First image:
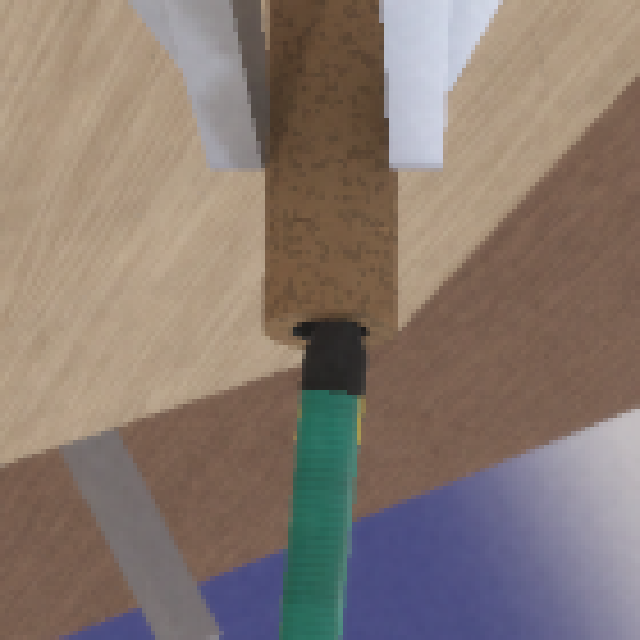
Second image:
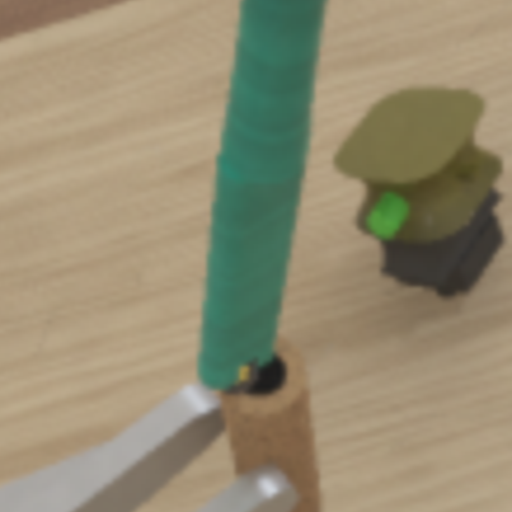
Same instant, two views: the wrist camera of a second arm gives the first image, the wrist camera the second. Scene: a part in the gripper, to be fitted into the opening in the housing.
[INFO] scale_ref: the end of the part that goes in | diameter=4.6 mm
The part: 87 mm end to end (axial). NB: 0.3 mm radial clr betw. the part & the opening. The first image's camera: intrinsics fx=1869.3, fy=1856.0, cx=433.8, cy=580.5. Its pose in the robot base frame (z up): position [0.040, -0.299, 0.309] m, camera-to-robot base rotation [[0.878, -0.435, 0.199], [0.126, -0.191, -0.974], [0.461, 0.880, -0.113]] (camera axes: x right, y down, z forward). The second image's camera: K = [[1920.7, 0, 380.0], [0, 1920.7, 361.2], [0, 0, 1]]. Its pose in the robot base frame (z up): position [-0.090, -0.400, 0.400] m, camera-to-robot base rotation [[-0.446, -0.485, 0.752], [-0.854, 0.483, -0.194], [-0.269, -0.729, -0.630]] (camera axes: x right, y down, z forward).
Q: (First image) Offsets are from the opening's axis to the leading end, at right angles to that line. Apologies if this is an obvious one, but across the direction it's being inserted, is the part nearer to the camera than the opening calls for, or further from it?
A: nearer
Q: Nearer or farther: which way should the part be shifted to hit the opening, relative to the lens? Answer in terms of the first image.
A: Farther
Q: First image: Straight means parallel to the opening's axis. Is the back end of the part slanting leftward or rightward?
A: It slants leftward.
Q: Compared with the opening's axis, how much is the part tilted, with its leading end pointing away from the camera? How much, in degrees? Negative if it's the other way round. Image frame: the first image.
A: -7
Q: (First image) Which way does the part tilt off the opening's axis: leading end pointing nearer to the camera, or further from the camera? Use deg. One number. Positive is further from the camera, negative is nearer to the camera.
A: -7
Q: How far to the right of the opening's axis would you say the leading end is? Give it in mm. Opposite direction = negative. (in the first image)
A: +1
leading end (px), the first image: (338, 322)
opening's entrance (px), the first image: (329, 331)
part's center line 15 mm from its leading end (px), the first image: (320, 531)
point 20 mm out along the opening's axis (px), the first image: (327, 602)
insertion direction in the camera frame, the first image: [0.00, -0.98, 0.17]
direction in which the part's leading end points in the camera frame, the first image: [0.08, -0.99, 0.06]
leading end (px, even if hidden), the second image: (232, 383)
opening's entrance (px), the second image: (260, 373)
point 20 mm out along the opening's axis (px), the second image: (246, 285)
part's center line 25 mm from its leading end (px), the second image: (247, 271)
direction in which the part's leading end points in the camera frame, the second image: [-0.13, 0.43, 0.89]
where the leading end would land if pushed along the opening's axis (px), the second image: (232, 385)
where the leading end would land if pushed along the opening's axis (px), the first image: (338, 318)
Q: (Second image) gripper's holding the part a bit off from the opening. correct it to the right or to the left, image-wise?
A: to the right
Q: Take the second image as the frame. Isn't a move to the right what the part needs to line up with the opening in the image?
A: Yes
